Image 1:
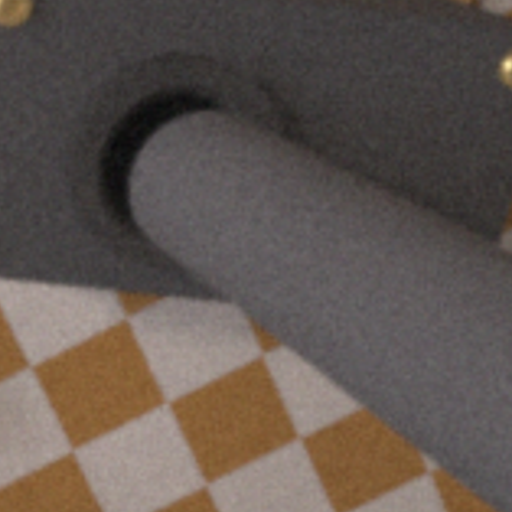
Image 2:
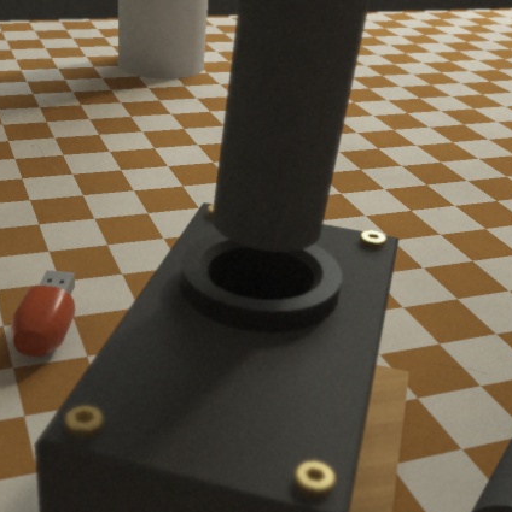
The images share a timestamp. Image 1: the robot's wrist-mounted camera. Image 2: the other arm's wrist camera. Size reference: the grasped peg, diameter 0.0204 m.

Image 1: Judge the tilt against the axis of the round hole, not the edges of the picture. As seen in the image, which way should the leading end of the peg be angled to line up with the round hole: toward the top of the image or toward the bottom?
top

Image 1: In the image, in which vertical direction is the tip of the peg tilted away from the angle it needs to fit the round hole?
Down

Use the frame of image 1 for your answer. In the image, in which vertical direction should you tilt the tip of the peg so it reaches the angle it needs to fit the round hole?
Up
